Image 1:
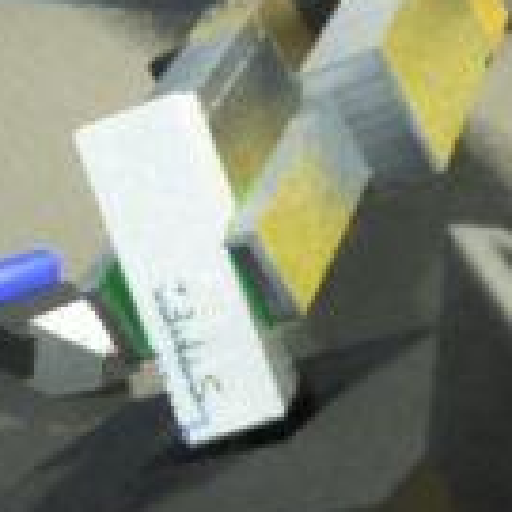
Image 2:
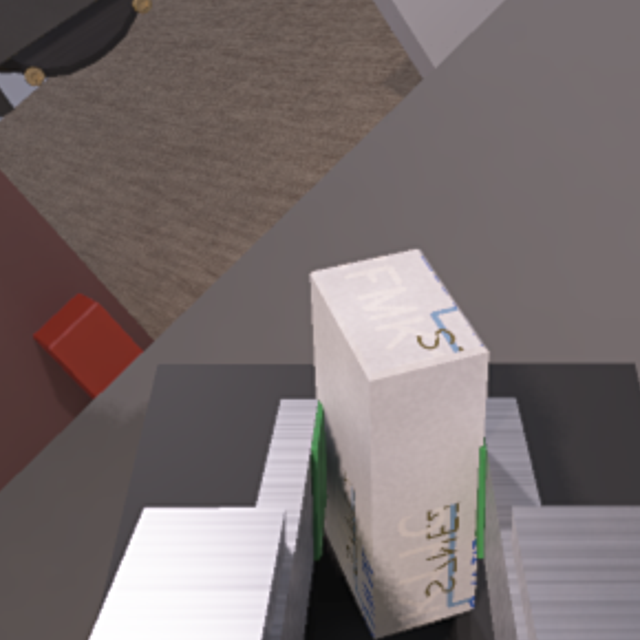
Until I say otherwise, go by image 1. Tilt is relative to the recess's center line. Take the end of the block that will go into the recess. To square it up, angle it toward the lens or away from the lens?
Away from the lens

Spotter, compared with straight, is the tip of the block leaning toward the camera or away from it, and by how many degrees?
Toward the camera, 2°

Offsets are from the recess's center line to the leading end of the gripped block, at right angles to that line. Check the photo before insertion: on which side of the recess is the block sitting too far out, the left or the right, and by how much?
The left, 1.5 mm

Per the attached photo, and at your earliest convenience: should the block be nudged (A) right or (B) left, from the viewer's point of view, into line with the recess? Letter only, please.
A

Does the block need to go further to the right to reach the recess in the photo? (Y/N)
Y

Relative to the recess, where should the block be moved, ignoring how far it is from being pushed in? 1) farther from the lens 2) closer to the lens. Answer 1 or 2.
2
